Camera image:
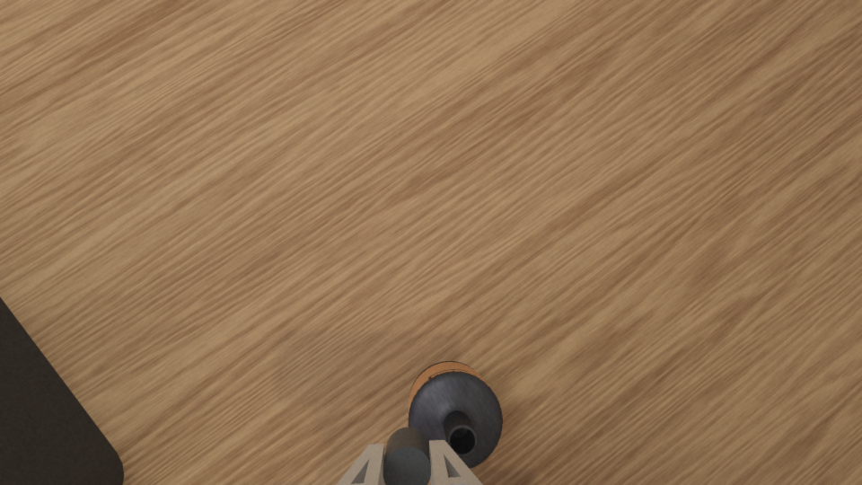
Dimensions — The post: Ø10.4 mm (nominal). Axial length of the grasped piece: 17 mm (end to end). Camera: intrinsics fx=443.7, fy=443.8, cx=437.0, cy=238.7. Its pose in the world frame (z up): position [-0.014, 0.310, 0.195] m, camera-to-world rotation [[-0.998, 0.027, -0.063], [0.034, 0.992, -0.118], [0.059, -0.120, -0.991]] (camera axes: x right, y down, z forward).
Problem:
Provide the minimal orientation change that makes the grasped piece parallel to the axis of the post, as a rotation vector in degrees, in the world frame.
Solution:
[2, 0, 0]
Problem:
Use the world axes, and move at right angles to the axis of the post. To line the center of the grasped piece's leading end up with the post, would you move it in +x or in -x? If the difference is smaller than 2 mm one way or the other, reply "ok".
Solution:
-x
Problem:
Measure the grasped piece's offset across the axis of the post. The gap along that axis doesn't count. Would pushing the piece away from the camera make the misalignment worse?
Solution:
No
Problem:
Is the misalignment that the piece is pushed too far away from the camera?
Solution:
No
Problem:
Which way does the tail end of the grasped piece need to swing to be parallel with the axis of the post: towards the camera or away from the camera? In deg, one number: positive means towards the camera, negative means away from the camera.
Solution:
+2
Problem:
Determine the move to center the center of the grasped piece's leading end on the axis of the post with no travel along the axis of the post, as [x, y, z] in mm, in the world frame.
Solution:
[-18.4, 0.7, 0.0]
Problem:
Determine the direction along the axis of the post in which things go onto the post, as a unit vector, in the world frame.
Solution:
[0.00, 0.00, -1.00]
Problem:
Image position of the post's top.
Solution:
[462, 440]
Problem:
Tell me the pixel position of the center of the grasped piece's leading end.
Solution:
[407, 448]
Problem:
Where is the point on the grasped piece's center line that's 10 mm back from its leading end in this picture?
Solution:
[407, 461]
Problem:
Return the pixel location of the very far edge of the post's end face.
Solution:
[465, 456]
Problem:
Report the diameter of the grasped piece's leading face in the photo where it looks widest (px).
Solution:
44
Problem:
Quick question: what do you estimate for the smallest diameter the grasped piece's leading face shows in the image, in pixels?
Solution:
42
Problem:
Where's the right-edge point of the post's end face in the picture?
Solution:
[477, 437]
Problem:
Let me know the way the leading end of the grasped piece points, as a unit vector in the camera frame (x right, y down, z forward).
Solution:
[-0.06, 0.09, 0.99]
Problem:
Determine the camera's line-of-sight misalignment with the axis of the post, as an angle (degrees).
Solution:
19
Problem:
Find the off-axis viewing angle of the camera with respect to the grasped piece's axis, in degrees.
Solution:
20
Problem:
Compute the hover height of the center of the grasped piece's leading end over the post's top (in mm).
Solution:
6.7
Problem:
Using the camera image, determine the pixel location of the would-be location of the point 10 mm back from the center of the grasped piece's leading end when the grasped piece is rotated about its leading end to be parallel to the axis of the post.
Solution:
[407, 460]
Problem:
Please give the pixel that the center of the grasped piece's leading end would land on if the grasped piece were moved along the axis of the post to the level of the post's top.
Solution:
[407, 441]
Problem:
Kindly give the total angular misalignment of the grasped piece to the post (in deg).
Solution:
2
